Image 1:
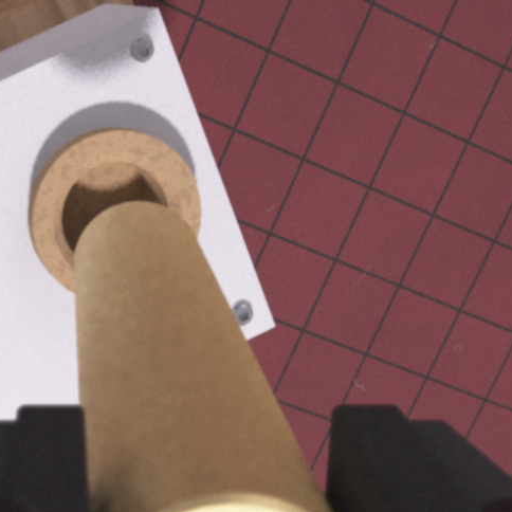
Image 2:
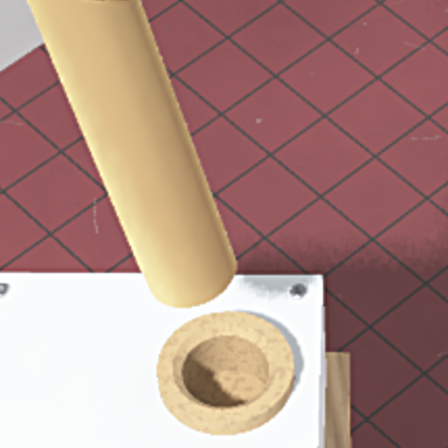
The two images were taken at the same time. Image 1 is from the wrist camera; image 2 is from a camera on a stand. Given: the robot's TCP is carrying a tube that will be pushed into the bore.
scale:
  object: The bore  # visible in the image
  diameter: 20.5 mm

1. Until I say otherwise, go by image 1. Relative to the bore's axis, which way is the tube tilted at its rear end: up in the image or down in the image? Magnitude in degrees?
1° down
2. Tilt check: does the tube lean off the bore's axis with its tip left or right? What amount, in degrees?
12° right
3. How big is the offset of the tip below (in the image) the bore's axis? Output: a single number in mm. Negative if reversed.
+1
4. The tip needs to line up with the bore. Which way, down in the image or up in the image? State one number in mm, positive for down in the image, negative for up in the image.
-1
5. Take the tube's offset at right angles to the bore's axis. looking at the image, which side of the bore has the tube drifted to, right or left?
left
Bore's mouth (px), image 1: [118, 219]
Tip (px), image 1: [137, 265]
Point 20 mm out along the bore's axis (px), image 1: [147, 240]
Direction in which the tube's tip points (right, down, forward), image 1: [0.00, -0.34, 0.94]
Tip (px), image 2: [192, 273]
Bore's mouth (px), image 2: [224, 366]
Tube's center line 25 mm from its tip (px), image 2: [161, 196]
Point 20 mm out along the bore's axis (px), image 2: [219, 315]
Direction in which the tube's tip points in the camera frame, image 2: [0.20, 0.60, 0.77]
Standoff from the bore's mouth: 34 mm
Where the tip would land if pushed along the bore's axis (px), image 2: [202, 361]
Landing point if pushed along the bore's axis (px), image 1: [89, 224]
